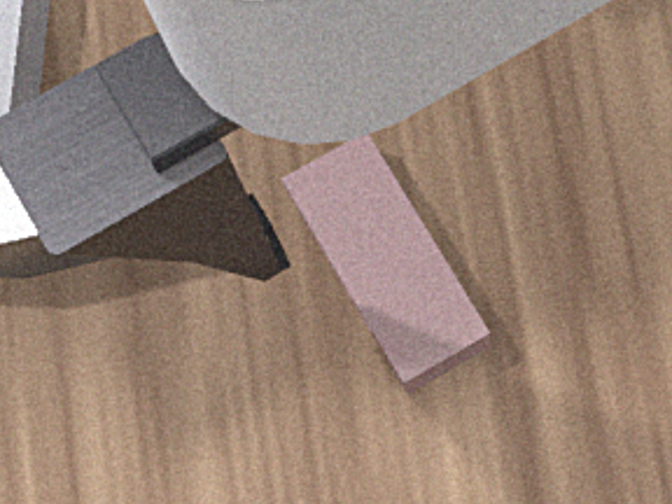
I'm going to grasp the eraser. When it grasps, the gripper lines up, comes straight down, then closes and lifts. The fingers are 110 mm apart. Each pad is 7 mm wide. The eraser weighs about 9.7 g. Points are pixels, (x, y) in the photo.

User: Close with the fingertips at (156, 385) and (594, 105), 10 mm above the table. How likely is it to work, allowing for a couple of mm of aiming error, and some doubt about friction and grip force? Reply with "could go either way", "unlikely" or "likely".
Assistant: could go either way
